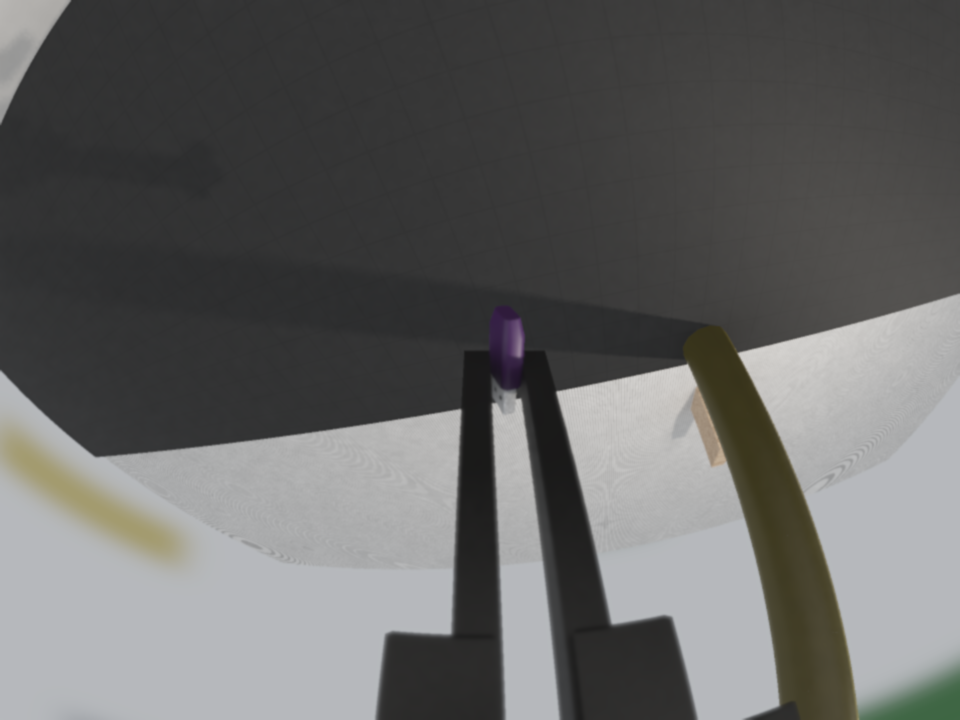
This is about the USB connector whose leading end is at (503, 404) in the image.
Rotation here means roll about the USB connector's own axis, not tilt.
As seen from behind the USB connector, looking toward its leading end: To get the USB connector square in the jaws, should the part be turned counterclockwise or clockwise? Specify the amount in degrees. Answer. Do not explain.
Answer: 18.4° clockwise

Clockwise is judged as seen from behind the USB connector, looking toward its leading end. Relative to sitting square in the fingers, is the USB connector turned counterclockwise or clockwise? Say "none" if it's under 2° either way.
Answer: counterclockwise

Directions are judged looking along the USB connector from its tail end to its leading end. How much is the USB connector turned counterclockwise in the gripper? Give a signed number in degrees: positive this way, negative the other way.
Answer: 18.4
